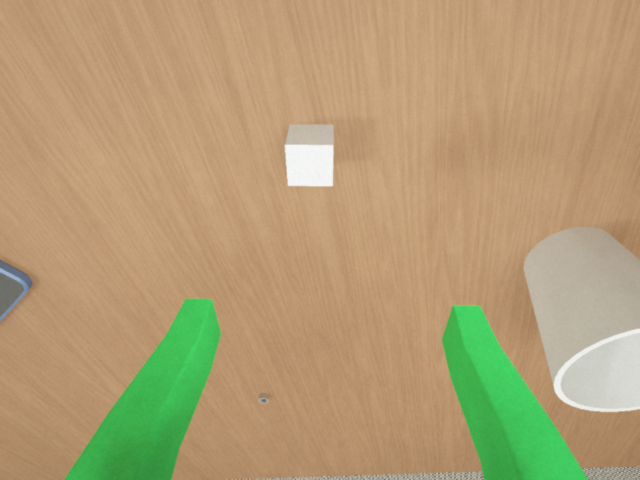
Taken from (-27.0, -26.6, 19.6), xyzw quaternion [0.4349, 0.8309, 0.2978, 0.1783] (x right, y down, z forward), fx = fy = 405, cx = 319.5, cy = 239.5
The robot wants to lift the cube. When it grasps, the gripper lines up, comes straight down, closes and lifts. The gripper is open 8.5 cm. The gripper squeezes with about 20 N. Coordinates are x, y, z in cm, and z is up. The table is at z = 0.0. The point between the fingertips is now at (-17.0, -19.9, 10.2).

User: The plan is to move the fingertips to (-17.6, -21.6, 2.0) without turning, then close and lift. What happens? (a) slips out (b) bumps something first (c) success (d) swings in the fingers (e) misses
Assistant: c

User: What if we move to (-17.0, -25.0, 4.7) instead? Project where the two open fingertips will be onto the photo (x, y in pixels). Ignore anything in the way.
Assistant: (138, 171) and (334, 174)

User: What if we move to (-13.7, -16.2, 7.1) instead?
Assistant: (268, 330) and (437, 334)
